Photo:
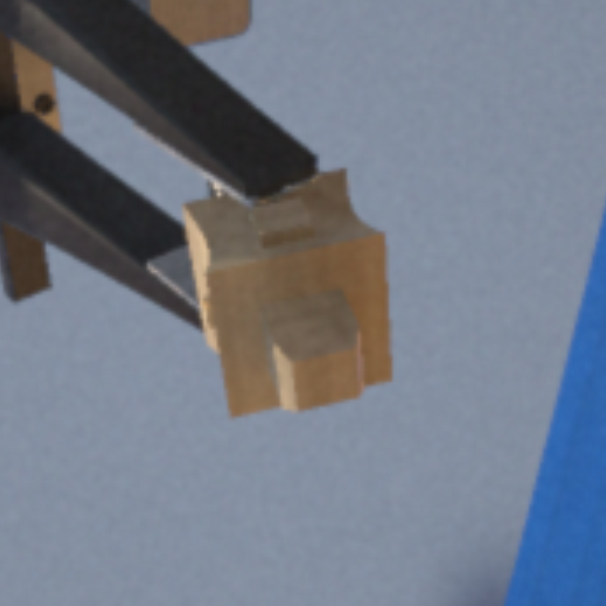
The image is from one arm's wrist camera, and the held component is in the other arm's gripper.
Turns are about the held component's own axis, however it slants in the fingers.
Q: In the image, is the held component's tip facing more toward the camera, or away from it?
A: Toward
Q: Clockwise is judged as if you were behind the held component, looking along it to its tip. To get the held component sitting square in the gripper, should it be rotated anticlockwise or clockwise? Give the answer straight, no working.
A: Anticlockwise
